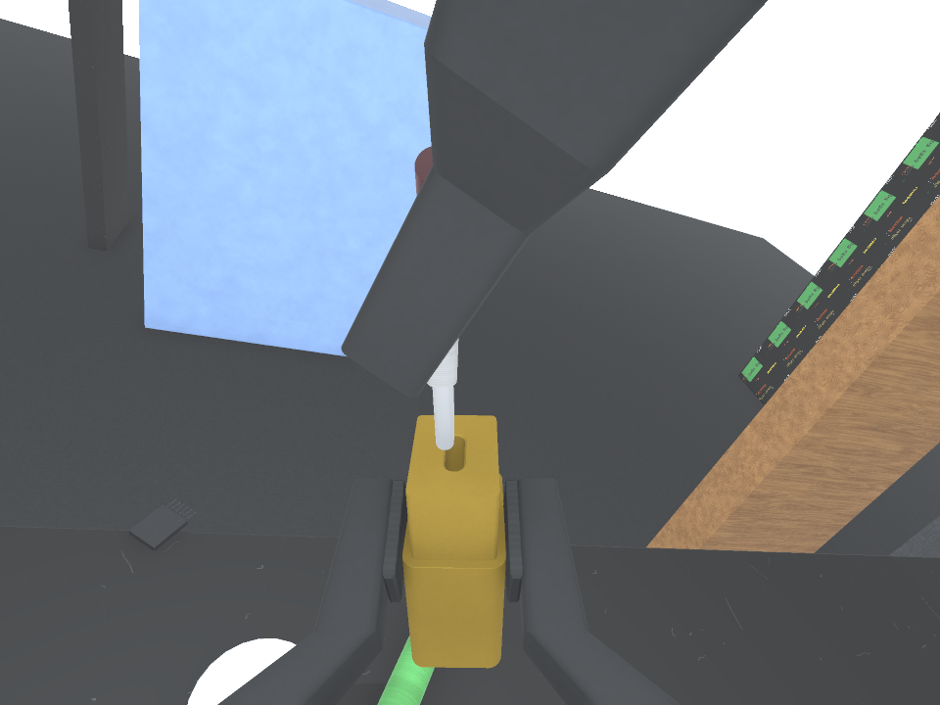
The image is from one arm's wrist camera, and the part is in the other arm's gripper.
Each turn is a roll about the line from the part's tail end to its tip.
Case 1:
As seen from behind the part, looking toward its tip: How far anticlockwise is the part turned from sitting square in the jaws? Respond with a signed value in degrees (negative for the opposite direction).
17

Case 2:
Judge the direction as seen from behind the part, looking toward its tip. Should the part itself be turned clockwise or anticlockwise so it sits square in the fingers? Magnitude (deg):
clockwise, 17°

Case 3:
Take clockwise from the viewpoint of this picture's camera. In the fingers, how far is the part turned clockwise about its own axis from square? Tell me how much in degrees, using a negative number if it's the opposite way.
-17

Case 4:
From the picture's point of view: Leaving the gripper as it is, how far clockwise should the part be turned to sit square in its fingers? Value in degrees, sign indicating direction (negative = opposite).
17

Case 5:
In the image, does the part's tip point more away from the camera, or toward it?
away
